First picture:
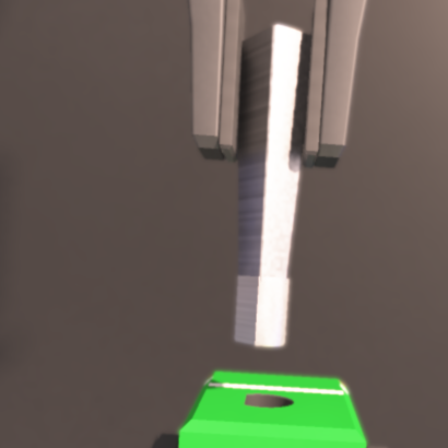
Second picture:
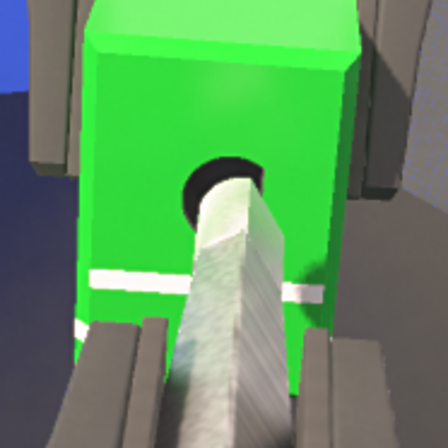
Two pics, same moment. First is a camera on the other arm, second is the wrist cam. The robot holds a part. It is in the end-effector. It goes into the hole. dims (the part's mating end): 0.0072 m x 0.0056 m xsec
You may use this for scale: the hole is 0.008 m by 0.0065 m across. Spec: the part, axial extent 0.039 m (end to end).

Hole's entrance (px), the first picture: [264, 400]
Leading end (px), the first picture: [257, 343]
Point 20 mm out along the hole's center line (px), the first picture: [272, 255]
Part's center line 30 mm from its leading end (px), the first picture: [272, 110]
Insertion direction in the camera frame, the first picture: [-0.07, 0.98, 0.20]
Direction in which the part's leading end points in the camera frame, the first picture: [-0.07, 0.99, 0.13]
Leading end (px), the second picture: [244, 215]
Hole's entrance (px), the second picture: [230, 201]
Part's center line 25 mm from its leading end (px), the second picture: [230, 403]
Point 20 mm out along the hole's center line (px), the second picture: [220, 315]
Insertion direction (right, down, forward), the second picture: [0.00, -0.42, 0.91]
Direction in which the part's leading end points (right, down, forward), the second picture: [0.01, -0.49, 0.87]
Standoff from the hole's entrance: 8.4 mm
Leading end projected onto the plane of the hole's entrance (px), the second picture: [247, 172]
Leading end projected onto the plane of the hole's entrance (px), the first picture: [254, 404]
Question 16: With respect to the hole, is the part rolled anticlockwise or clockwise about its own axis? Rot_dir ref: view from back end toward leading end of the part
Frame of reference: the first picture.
Anticlockwise
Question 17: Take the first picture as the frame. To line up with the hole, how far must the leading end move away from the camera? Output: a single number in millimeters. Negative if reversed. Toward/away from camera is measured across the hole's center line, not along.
2.8
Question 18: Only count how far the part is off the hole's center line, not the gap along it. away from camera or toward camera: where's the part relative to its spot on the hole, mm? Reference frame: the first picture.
toward camera, 2.8 mm
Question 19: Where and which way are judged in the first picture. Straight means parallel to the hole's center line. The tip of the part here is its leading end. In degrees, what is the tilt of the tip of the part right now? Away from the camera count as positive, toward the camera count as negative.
-4°
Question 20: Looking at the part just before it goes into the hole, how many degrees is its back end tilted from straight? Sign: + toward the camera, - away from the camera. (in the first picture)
-4°
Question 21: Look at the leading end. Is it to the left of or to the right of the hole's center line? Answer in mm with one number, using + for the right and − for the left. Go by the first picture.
-1.3
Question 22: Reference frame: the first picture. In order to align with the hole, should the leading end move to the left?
No
